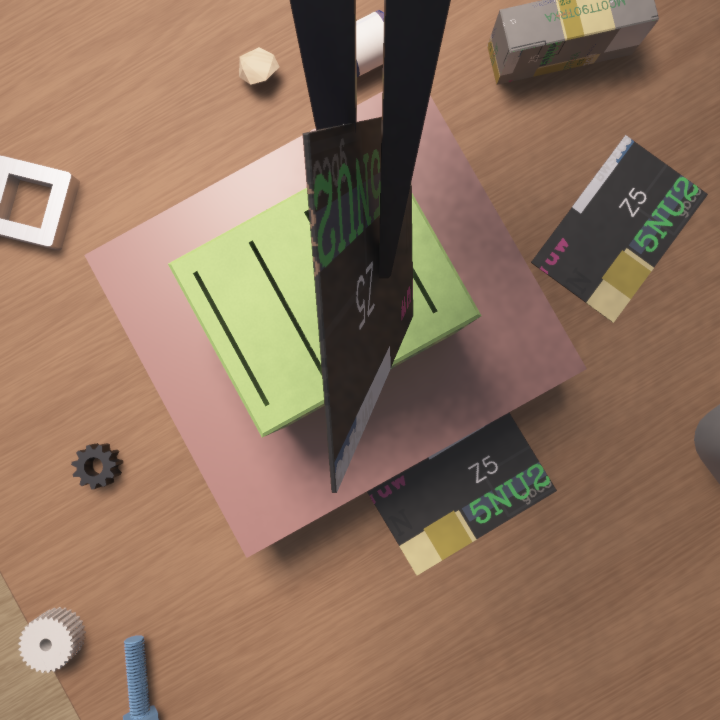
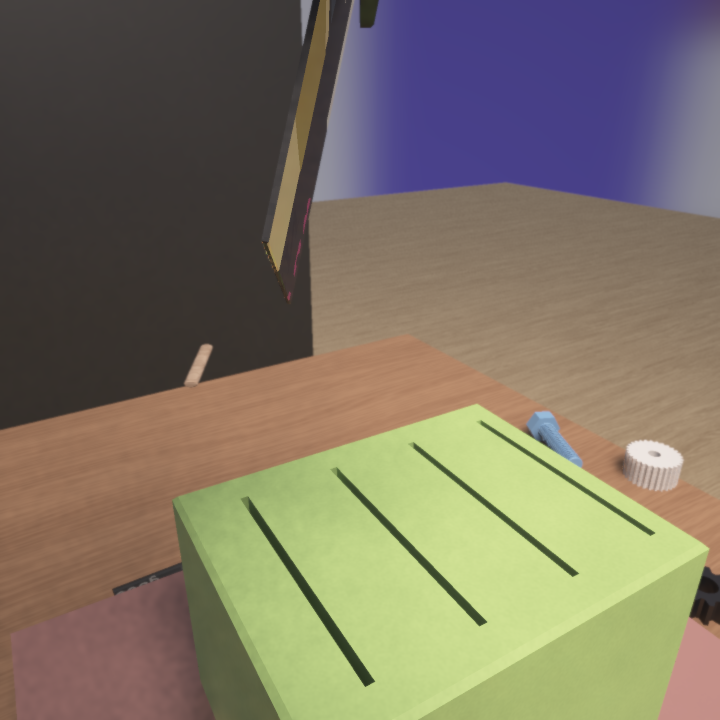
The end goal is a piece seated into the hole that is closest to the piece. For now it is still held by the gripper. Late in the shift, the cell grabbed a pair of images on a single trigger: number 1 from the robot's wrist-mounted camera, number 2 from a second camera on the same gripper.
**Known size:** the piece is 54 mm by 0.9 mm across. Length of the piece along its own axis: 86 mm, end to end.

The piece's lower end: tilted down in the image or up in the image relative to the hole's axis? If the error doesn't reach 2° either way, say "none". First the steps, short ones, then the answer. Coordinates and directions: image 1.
Lower end at (410, 220)
50 mm back along its center line: (372, 269)
If it were straight, that would be at (429, 144)
The difference has a component of 114.8 px down in the image
At about 5.2 px/mm, that's 114.8 / 5.2 = 22.1 mm
Its rear end leans asin(22.1 / 50) = 26° that way, so its lower end points up in the image
Final answer: up
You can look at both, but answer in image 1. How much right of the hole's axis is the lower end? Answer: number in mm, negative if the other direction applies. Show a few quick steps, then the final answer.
Lower end at (410, 220), hole at (398, 246)
Gap along the axis ≈ 55.6 mm
Pushed straight in, it lands at (399, 263)
Its miss has a component of 1.4 px right
Scale that way ≈ 2.78 px/mm
Offset = 1.4 / 2.78 = 0.5 mm
Final answer: +0.5
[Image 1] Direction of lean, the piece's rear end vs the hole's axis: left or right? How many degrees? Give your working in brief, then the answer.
Lower end at (410, 220)
50 mm back along its center line: (372, 269)
If it were straight, that would be at (429, 144)
The difference has a component of 55.5 px left
At about 5.26 px/mm, that's 55.5 / 5.26 = 10.6 mm
Its rear end leans asin(10.6 / 50) = 12° that way, so its lower end points right
Final answer: left, 12°
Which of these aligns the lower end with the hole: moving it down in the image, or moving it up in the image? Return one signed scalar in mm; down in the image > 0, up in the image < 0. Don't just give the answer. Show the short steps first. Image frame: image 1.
Lower end at (410, 220), hole at (398, 246)
Gap along the axis ≈ 55.6 mm
Pushed straight in, it lands at (399, 263)
Its miss has a component of 17.8 px down in the image
Scale that way ≈ 2.75 px/mm
Offset = 17.8 / 2.75 = 6.5 mm
Final answer: -6.5
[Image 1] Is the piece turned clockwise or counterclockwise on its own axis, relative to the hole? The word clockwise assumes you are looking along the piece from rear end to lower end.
clockwise
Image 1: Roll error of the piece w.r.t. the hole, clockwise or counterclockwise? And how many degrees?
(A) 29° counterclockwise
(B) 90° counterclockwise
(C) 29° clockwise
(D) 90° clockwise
C
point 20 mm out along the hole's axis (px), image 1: (401, 231)
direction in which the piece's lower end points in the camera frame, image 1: [0.22, -0.40, 0.89]
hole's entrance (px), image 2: (295, 573)
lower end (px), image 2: (279, 281)
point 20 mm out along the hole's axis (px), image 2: (290, 486)
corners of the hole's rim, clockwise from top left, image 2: (240, 499), (248, 497), (373, 679), (363, 684)
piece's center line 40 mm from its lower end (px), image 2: (329, 46)
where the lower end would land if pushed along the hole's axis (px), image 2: (295, 550)
